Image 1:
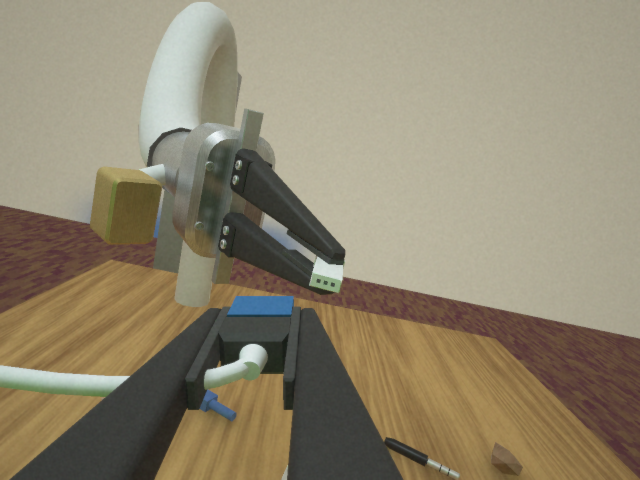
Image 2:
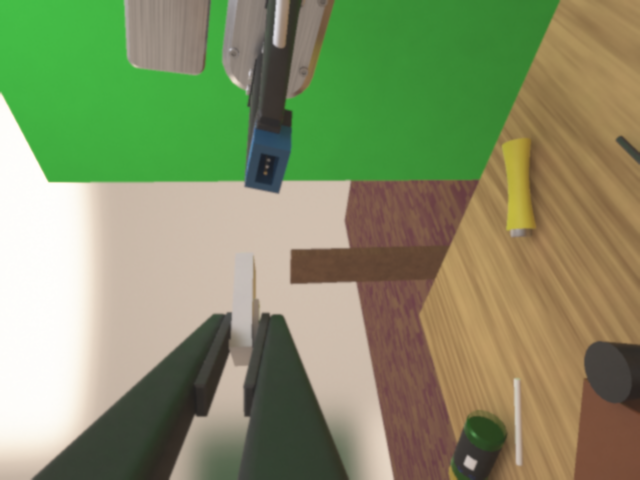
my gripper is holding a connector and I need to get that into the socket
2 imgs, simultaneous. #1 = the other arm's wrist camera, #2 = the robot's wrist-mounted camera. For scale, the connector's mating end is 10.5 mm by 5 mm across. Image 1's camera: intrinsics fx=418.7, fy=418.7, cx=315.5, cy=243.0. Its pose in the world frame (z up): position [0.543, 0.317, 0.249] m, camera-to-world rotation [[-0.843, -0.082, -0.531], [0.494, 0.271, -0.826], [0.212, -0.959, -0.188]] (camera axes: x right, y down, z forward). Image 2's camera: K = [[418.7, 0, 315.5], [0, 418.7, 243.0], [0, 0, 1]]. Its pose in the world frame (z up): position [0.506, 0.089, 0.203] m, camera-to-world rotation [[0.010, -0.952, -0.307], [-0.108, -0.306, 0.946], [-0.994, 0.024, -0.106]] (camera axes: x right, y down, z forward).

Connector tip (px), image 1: [325, 282]
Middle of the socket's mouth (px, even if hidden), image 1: [265, 313]
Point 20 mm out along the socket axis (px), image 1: [272, 288]
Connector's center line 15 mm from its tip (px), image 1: [327, 271]
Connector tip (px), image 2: [246, 262]
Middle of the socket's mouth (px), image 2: [266, 169]
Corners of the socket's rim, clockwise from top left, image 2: [260, 153], [279, 157], [272, 185], [254, 182]
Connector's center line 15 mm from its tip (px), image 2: [244, 308]
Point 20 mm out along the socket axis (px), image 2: [262, 216]
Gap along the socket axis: 21.8 mm
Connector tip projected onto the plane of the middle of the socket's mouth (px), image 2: [252, 211]
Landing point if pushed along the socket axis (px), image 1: [327, 309]
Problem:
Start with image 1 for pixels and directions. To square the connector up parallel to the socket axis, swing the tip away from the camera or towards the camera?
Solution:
Away
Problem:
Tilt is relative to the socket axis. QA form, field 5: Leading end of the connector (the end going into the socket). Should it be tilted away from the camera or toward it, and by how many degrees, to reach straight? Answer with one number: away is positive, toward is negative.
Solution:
3.9°
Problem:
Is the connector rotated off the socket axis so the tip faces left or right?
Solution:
Left
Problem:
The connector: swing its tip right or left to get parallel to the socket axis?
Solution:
Right
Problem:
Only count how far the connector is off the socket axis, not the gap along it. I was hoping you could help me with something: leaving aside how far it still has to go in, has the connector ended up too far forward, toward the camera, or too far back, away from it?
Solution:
forward
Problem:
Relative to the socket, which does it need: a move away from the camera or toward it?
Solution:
away
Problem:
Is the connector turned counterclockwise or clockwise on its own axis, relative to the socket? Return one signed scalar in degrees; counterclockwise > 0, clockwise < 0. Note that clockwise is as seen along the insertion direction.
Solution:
14.0
